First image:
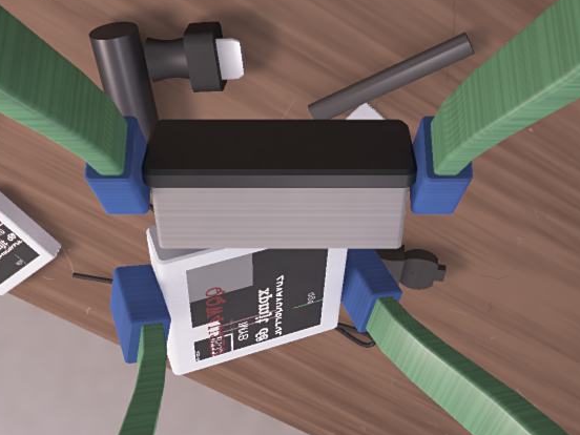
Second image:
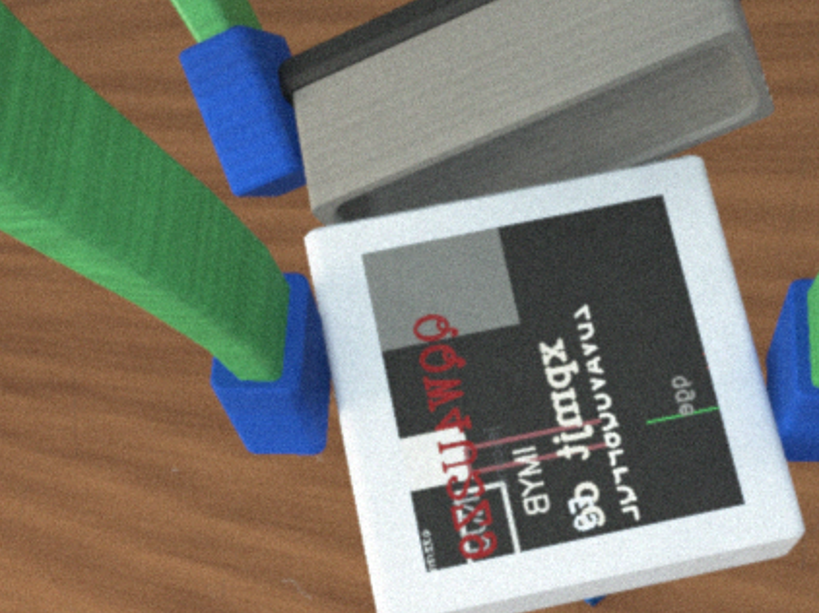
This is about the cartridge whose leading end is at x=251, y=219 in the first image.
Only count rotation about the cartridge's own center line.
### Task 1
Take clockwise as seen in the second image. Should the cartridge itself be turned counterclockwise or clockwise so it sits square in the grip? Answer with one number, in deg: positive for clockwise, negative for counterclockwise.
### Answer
-2

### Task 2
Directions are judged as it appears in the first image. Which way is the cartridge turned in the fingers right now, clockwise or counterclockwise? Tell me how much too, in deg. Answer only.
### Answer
counterclockwise, 2°

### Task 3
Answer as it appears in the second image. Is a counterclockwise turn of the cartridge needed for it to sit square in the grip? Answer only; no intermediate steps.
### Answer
yes

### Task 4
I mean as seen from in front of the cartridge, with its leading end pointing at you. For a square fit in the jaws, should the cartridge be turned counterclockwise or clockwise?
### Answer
clockwise
